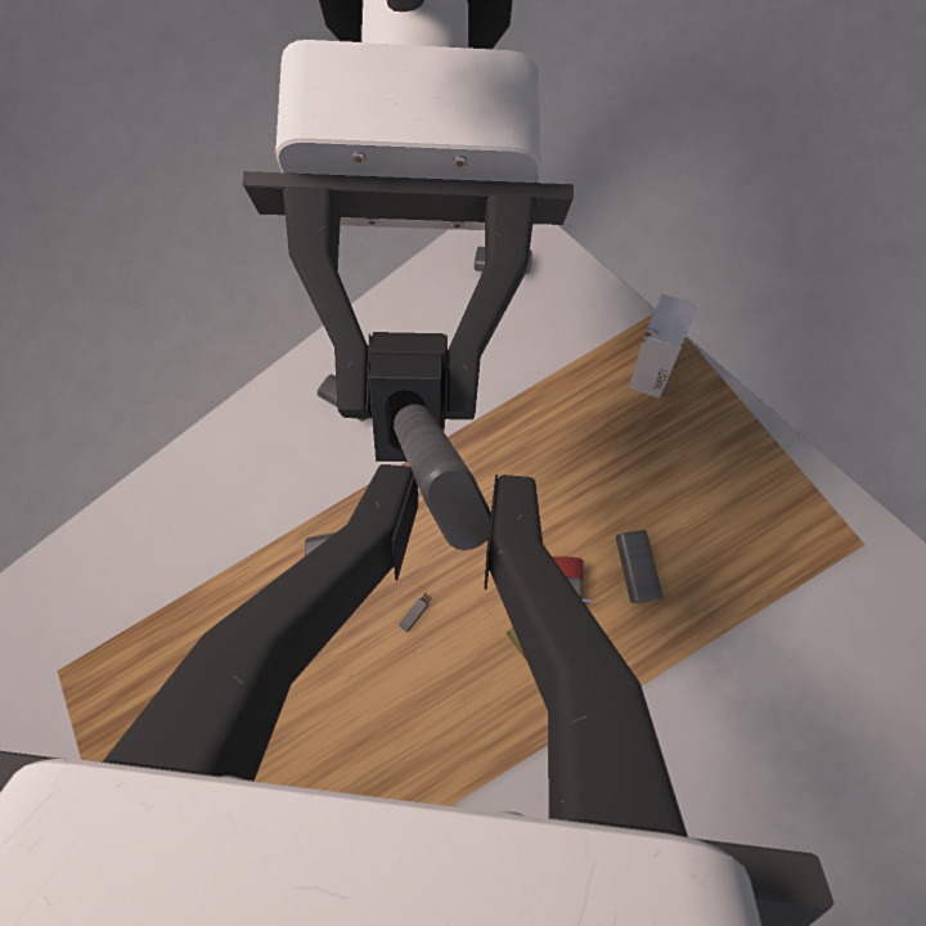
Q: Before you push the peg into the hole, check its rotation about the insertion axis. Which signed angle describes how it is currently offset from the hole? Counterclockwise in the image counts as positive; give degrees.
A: +24°
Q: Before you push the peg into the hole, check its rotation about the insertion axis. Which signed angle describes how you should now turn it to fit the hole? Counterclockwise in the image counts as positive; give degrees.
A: -24°
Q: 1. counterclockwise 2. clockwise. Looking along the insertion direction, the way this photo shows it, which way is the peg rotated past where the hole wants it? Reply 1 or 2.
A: 1
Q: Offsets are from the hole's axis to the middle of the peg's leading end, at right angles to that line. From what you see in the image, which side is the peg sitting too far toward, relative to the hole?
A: The right
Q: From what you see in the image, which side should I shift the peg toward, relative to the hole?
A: The left
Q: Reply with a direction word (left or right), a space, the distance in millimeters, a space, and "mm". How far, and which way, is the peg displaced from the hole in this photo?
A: right 5.4 mm
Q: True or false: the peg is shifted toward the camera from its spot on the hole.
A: True
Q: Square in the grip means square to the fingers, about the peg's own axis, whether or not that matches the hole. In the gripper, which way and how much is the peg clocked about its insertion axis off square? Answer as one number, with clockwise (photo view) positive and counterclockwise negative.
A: -27°
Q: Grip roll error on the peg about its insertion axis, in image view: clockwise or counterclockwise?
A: counterclockwise
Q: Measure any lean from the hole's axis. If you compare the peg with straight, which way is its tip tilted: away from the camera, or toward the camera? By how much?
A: Away from the camera, 17 degrees
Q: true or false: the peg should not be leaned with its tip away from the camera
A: true
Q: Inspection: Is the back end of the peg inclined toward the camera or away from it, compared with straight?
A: The back end is inclined 17° toward the camera.
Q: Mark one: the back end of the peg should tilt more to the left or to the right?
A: left
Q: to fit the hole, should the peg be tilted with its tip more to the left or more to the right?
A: right
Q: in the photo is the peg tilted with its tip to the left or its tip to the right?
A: left
